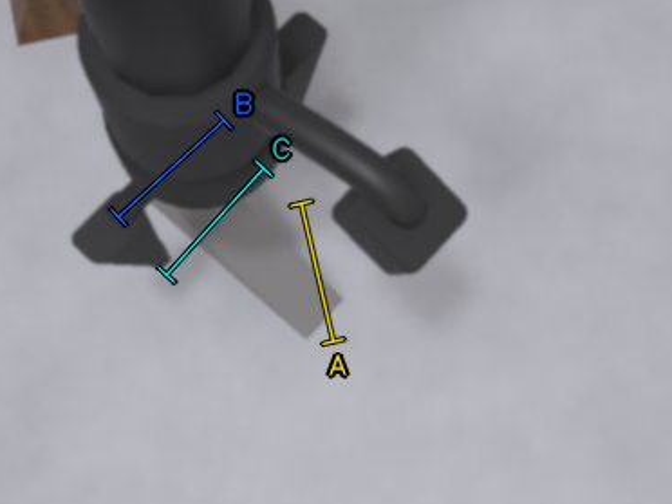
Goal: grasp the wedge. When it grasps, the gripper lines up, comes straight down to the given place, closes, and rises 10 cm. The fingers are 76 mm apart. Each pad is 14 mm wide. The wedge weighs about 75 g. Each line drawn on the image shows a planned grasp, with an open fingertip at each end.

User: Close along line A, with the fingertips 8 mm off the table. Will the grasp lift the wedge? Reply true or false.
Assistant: false
